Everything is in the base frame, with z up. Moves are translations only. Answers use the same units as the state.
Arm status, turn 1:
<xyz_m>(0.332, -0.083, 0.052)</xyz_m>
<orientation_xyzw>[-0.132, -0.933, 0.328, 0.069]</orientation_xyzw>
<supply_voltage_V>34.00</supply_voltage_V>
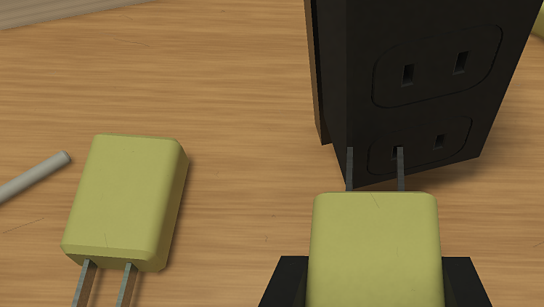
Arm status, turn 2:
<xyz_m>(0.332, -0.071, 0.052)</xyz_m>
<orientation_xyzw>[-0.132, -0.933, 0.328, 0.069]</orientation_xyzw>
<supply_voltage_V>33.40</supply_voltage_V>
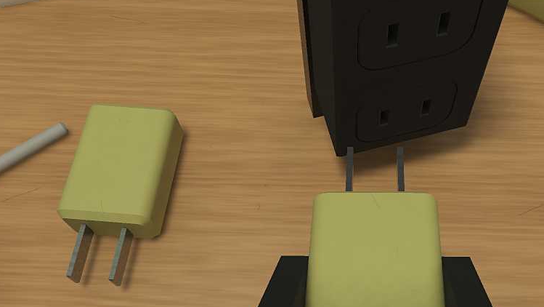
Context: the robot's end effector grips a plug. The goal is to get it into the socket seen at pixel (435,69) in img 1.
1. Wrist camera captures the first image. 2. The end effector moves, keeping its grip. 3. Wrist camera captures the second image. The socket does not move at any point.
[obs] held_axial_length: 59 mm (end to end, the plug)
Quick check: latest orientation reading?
[-0.132, -0.933, 0.328, 0.069]
